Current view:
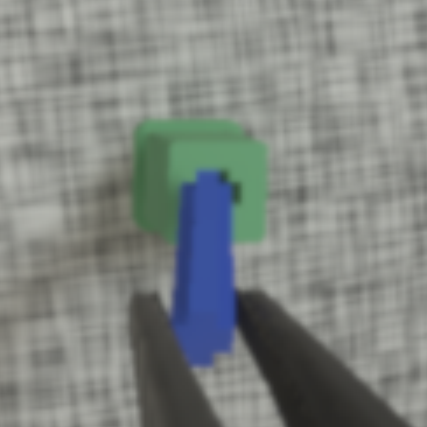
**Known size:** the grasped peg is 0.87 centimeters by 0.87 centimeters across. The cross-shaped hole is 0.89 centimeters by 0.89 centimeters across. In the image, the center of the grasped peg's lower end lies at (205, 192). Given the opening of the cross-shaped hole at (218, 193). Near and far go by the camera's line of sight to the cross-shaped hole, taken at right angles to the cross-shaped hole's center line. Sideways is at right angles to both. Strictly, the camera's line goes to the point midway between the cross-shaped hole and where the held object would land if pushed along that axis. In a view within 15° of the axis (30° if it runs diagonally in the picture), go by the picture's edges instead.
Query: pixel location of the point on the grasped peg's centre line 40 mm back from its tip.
(202, 311)

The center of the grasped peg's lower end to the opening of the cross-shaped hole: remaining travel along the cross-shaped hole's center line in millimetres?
6.3 mm

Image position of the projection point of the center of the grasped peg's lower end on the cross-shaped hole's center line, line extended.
(227, 199)

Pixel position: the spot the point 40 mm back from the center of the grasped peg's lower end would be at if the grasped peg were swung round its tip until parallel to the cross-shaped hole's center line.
(278, 239)

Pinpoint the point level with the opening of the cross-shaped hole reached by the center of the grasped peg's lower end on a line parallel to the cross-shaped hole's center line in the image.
(196, 187)

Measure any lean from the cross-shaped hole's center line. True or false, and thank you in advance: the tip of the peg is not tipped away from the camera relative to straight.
False

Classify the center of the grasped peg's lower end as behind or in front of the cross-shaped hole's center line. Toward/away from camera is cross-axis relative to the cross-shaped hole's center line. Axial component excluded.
In front

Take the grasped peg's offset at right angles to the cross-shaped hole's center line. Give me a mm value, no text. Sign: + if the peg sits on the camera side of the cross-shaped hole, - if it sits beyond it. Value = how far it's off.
4.1

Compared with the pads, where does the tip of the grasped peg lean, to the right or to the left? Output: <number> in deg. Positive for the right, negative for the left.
13.9
